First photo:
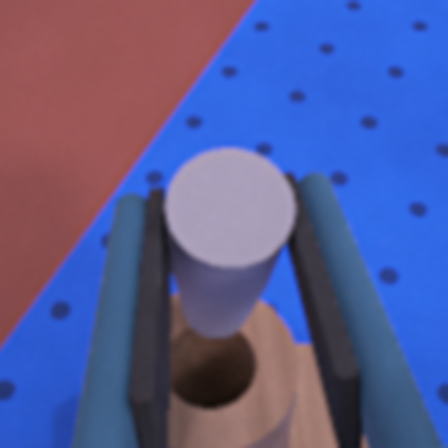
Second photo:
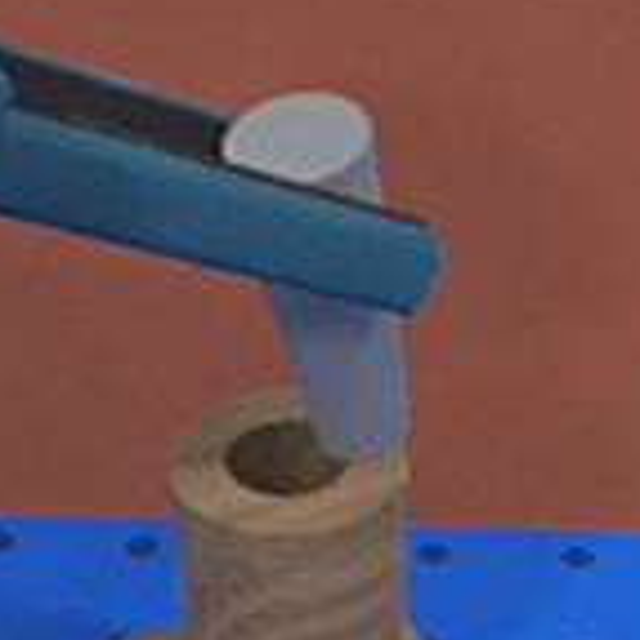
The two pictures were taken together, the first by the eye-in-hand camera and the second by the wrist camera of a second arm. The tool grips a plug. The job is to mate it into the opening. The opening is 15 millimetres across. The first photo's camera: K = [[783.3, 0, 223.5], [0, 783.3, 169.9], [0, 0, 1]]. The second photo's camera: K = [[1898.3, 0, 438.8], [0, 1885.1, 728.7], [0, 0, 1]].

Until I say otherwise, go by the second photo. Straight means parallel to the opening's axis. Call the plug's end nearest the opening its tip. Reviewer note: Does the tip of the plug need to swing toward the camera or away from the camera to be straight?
The tip needs to swing 8° toward the camera.

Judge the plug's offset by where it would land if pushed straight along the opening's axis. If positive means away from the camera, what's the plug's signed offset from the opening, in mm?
+3 mm

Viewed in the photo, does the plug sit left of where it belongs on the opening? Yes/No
No

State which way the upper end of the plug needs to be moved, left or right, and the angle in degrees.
Right, 9 degrees

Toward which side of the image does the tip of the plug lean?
Right
